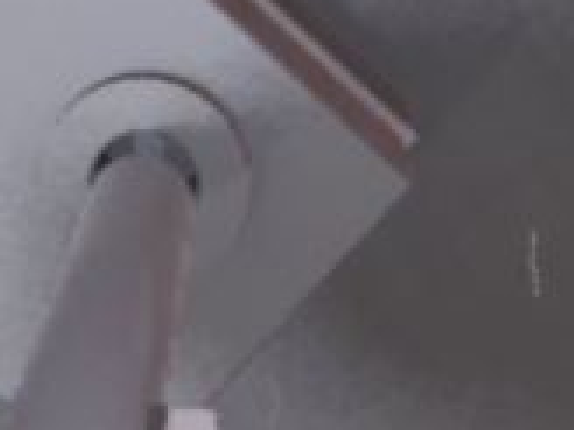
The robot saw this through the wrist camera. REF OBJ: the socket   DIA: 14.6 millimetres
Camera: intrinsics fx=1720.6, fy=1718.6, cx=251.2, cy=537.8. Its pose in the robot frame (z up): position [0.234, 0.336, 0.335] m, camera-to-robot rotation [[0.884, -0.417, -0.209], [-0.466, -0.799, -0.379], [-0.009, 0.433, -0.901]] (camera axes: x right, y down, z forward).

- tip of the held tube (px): (141, 207)
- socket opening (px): (144, 186)
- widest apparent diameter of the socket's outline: 108 px
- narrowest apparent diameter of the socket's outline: 104 px
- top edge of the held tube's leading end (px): (139, 155)
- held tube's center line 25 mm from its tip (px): (126, 264)
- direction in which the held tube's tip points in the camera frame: [0.01, -0.43, 0.90]
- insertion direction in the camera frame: [0.01, -0.43, 0.90]
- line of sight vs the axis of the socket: 15°
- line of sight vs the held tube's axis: 15°
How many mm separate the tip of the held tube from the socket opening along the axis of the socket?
Hard to tell when looking along the axis: probably 12 to 37 mm. A look from the side would settle it.
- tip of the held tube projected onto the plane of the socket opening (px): (149, 174)
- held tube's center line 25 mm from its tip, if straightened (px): (126, 264)
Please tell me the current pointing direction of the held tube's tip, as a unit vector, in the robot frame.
[0.00, 0.00, -1.00]
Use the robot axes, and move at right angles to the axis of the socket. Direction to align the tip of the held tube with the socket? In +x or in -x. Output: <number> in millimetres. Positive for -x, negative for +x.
1.4
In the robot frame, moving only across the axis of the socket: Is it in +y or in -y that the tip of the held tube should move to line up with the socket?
-y
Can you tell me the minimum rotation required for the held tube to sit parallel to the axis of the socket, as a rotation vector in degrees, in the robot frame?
[0, 0, 0]
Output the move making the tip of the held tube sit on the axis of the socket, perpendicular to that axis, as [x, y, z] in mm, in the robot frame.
[-1.4, -1.1, 0.0]
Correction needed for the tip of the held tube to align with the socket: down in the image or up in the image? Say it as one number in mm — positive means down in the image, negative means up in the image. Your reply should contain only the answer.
1.6
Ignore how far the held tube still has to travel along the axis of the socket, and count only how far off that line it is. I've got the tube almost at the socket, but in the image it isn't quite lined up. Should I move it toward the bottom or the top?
bottom
